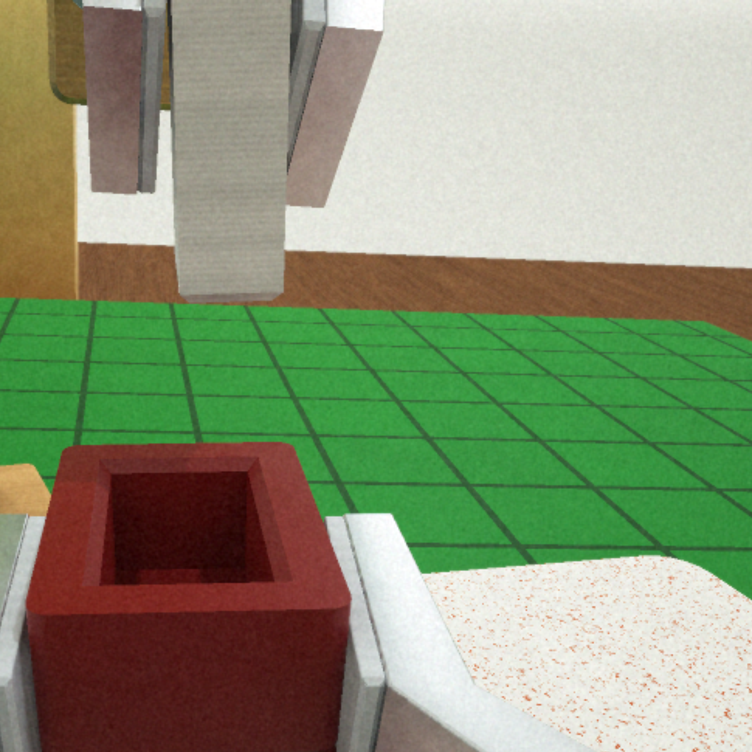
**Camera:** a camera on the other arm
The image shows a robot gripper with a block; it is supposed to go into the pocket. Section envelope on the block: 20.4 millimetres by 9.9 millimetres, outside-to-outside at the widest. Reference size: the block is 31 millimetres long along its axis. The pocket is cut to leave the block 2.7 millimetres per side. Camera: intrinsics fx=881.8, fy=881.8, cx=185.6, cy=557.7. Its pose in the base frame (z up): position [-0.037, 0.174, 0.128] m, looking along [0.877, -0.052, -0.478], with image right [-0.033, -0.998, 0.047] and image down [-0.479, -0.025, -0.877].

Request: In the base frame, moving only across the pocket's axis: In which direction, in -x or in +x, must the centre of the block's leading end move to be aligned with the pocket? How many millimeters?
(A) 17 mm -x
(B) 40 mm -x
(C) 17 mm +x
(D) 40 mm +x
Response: A
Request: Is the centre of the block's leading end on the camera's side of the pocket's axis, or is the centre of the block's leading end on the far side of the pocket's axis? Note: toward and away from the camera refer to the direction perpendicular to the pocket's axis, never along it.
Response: Far side
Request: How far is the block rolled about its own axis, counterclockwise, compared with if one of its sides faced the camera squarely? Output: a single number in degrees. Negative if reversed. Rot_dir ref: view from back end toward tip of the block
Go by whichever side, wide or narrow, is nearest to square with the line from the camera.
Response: 4
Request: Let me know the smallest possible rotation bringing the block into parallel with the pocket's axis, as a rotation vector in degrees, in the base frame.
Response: [1, 0, 0]
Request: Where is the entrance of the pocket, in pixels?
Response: (182,511)
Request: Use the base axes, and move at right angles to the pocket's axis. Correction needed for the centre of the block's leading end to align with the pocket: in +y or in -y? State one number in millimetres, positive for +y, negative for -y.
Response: 5
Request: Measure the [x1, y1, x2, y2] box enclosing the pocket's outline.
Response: [97, 460, 276, 578]
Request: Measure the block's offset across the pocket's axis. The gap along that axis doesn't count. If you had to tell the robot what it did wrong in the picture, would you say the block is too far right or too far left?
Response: I'd say it's too far right.
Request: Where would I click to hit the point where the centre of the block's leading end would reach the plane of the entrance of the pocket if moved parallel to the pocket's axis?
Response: (221,446)
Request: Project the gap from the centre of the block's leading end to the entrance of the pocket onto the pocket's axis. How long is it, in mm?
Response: 18 mm
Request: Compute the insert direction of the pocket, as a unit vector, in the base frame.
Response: [0.00, -0.05, -1.00]
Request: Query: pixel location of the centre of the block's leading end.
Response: (224,282)
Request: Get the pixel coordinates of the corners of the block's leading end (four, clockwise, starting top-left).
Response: (184,267), (252,265), (271,300), (190,303)
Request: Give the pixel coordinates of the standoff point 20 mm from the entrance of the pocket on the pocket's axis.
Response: (181,305)
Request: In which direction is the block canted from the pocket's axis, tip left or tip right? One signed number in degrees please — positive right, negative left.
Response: 1
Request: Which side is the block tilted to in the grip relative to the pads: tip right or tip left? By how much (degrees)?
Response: Right, 5°
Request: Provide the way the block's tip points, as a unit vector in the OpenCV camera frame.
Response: [0.03, 0.88, 0.48]
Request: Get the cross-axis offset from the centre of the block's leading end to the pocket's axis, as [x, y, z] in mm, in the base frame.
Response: [-17.3, 5.0, -0.2]
